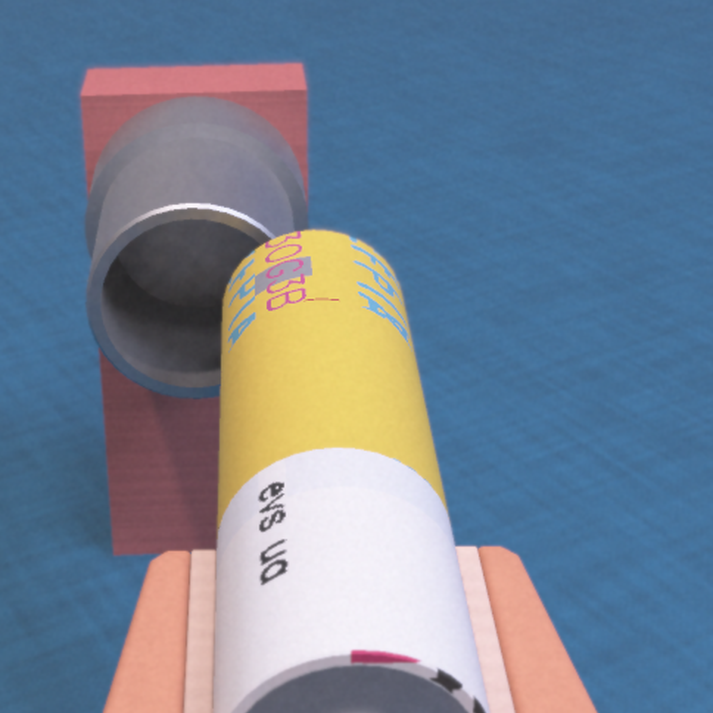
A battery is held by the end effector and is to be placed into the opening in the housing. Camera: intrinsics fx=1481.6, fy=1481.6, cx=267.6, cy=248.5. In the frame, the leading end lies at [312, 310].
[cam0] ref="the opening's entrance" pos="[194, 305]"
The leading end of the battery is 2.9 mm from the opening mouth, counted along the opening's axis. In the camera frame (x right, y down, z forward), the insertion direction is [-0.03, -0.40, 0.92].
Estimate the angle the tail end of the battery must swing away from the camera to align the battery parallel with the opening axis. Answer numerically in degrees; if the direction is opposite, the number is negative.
-3
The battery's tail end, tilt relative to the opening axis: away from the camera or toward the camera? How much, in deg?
Away, 3°
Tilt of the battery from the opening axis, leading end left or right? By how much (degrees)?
Right, 1°
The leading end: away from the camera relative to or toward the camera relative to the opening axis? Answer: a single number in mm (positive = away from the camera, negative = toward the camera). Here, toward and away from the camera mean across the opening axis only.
0.0
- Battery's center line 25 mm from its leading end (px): [323, 428]
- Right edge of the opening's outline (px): [287, 300]
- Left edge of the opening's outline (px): [101, 310]
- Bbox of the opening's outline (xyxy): [101, 219, 286, 387]
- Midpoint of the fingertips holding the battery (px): [333, 563]
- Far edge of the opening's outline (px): [199, 387]
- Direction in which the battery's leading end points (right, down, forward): [-0.02, -0.44, 0.90]
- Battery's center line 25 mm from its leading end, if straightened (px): [327, 418]
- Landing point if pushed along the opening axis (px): [311, 299]
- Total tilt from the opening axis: 3°
